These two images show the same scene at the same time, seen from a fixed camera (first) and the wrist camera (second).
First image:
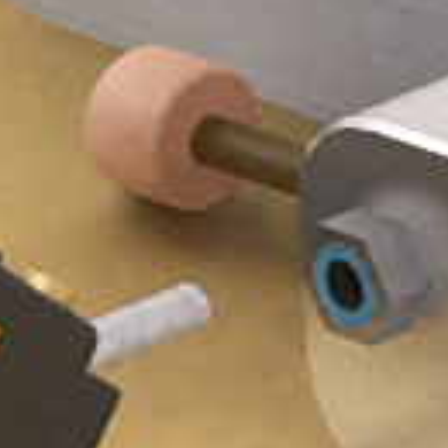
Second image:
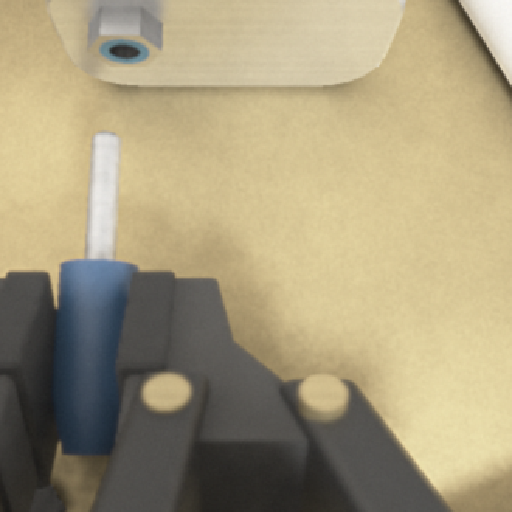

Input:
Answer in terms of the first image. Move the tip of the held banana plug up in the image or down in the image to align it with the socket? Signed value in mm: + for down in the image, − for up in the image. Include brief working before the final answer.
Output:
Tip at (199, 305), socket at (344, 285)
Gap along the axis ≈ 13.7 mm
Pushed straight in, it lands at (329, 250)
Its miss has a component of 37.9 px up in the image
Scale that way ≈ 12.61 px/mm
Offset = 37.9 / 12.61 = 3.0 mm
=> 3.0
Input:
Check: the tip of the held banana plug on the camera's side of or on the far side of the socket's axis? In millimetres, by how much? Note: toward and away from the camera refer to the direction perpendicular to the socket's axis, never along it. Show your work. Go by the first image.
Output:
The first image: tip at (199, 305), socket at (344, 285)
The second image: tip at (106, 135), socket at (124, 51)
Let g be the gap along the axis, d the offset away from the first image's camera, and s the offset downward in the first image
s ≈ -3.0 mm
In the first image it looks 10.9 mm out along the axis: 0.8 g + 0.6 d = 10.9
In the second image it looks -1.9 mm across the axis (right is positive): -0.78 d + 0.62 s = -1.9
Solving: g = 13.6 mm, d = 0.1 mm
=> far side, 0.1 mm
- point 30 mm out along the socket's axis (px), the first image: (52, 409)
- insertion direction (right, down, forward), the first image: [0.68, -0.31, 0.67]
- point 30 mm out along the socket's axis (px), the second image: (115, 258)
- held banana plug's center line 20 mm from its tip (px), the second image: (98, 282)
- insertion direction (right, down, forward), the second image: [0.00, -0.97, 0.24]
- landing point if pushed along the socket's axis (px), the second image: (111, 42)
